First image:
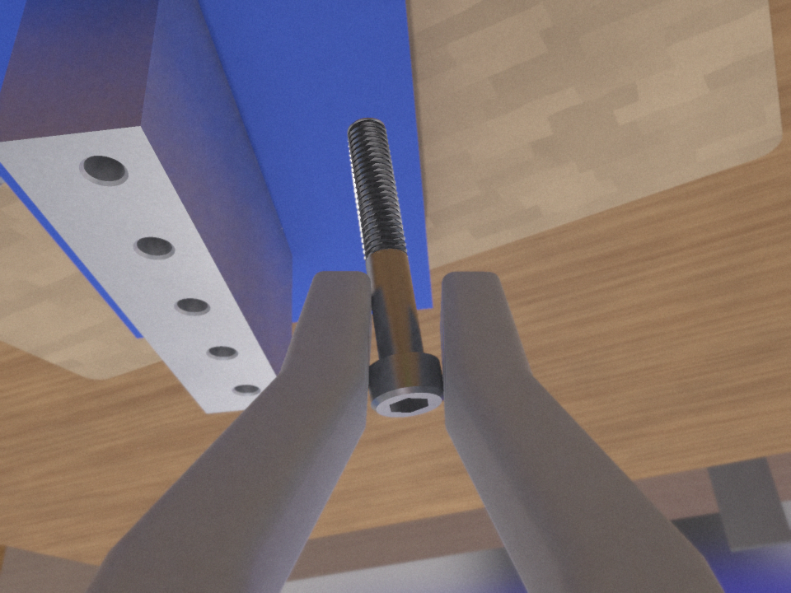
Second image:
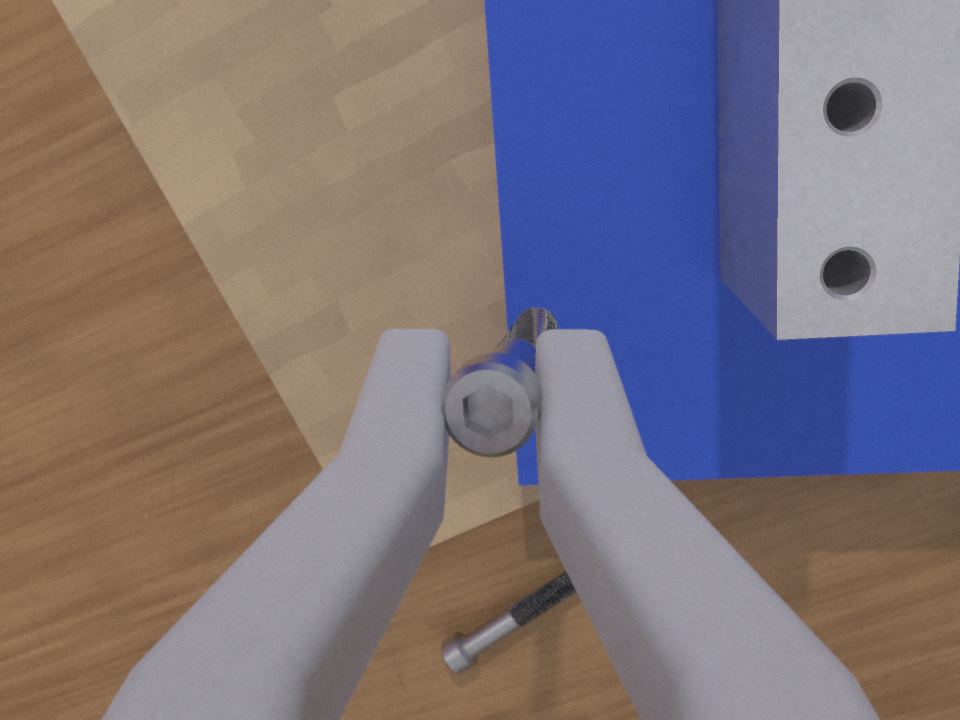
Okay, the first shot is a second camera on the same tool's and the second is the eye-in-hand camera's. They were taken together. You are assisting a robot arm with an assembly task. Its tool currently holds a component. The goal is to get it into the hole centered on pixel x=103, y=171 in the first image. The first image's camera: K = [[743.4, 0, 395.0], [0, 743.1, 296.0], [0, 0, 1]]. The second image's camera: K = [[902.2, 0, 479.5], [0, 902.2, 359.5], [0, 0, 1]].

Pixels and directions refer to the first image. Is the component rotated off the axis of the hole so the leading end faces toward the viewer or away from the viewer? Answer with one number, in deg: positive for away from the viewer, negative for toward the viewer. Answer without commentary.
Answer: -2

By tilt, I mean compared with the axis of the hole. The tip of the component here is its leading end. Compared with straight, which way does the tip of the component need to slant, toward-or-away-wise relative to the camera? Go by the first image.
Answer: Away from the camera

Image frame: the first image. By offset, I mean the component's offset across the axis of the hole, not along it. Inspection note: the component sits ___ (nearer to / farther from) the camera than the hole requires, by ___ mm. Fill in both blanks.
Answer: Nearer to, 17.6 mm

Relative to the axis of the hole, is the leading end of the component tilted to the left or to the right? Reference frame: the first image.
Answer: Left

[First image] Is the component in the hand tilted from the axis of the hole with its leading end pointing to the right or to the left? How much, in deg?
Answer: 5° left

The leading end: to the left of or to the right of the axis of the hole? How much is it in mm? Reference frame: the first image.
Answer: 38.9 mm right

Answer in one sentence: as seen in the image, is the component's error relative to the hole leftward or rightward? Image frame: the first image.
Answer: Its error is rightward.
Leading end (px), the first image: (366, 130)
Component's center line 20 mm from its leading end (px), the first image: (383, 242)
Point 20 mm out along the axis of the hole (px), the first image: (85, 277)
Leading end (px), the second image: (536, 327)
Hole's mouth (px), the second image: (847, 273)
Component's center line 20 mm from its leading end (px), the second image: (519, 357)
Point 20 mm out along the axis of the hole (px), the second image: (899, 303)
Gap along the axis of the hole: 2.0 mm
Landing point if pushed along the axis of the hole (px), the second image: (537, 324)
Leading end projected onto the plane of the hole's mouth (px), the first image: (365, 120)
